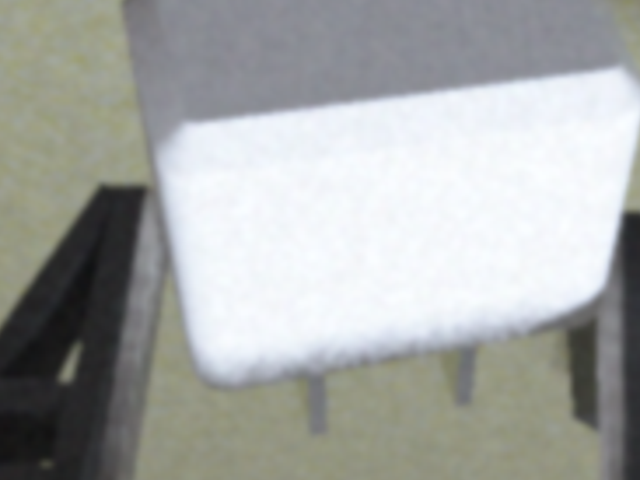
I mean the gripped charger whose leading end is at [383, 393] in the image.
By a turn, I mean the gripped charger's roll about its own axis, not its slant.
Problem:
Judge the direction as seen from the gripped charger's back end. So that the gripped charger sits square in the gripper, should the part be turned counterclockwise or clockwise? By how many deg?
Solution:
17.7 degrees clockwise
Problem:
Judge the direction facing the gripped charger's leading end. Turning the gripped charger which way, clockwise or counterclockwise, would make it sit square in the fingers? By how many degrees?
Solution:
17.7 degrees counterclockwise
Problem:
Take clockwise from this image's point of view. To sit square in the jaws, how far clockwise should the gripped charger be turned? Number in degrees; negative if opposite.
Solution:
17.7
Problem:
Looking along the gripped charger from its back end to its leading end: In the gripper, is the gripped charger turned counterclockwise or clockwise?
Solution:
counterclockwise
